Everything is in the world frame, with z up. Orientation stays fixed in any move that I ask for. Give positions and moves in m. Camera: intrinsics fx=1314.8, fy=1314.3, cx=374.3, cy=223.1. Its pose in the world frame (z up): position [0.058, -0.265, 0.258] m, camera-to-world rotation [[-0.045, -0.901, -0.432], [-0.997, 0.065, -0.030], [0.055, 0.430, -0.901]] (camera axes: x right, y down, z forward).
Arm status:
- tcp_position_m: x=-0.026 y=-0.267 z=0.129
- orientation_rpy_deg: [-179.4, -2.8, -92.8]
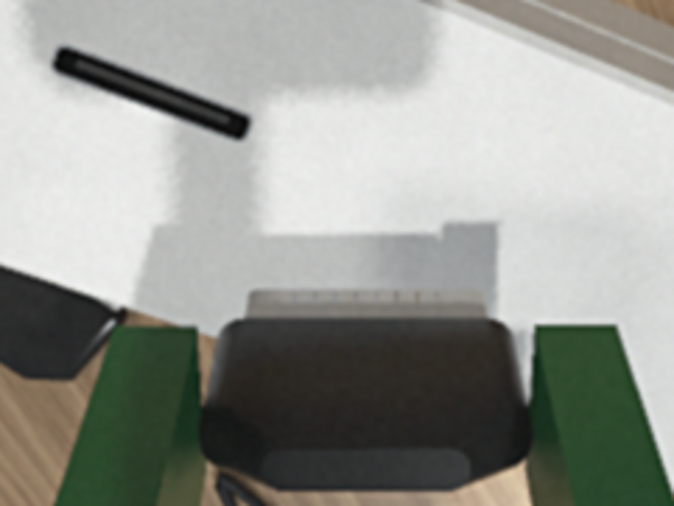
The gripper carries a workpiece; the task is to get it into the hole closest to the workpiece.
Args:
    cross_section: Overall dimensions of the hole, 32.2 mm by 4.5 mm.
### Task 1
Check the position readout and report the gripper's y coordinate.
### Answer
-0.267 m

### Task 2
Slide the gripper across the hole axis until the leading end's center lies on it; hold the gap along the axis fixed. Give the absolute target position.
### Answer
x=-0.010 y=-0.236 z=0.129

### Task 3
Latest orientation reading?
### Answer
[-179.4, -2.8, -92.8]

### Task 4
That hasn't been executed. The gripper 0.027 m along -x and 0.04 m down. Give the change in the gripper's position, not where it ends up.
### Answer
x=-0.027 y=0.000 z=-0.040
